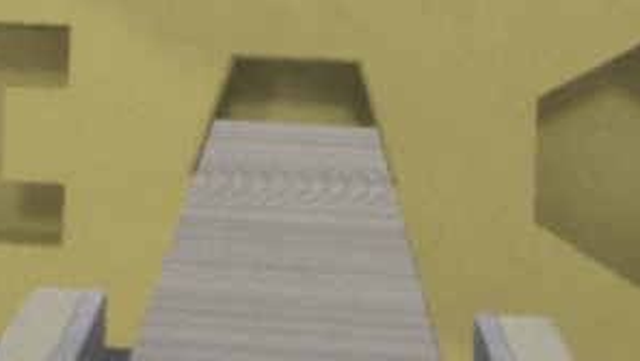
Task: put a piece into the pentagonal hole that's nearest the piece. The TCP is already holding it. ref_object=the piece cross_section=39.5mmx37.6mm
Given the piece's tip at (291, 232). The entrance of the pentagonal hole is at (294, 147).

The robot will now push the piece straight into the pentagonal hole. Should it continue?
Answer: Yes. It's lined up and straight, so push it straight in.
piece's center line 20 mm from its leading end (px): (289, 296)
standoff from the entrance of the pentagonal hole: 41.4 mm
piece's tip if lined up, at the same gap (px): (291, 233)
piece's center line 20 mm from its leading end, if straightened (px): (290, 296)
